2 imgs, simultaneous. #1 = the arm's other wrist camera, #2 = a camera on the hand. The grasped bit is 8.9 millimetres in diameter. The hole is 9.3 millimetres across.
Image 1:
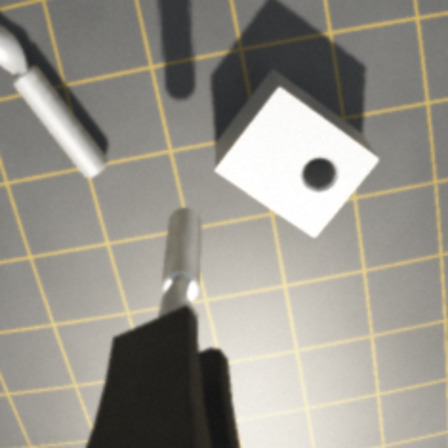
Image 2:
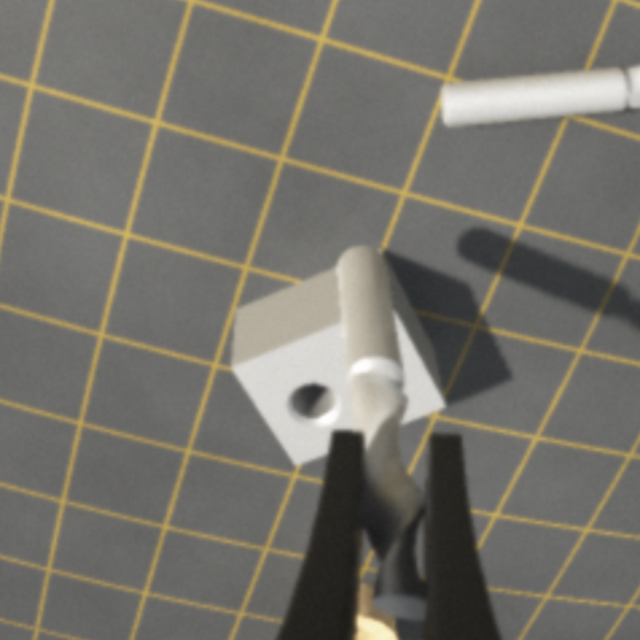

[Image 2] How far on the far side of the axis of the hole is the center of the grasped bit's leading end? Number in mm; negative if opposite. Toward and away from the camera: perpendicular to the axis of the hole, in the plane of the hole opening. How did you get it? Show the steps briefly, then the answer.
Image 2: leading end at x=361, y=264, hole at x=314, y=404
Image 1: leading end at x=185, y=221, hole at x=319, y=174
Let g be the gap along the axis, d the offset away from image 2's camera, and s the offset to the right in image 2
s ≈ 11.3 mm
In image 2 it looks -25.3 mm out along the axis: 0.6 g + 0.8 d - 0.03 s = -25.3
In image 1 it looks -38.8 mm across the axis (right is positive): 0.98 d - 0.17 s = -38.8
Solving: g = 8.6 mm, d = -37.6 mm
Answer: -37.6
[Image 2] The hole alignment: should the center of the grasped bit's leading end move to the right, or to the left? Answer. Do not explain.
Left
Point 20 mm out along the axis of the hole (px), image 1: x=330, y=202
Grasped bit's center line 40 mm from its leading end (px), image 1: x=180, y=295
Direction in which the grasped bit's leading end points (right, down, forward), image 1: [-0.02, -0.35, 0.93]
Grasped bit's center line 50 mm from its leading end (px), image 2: x=383, y=435
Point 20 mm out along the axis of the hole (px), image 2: x=316, y=466
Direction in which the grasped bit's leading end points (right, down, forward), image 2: [-0.10, -0.37, 0.92]
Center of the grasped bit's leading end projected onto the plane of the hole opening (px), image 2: x=359, y=244
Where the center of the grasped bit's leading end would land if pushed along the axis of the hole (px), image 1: x=185, y=209
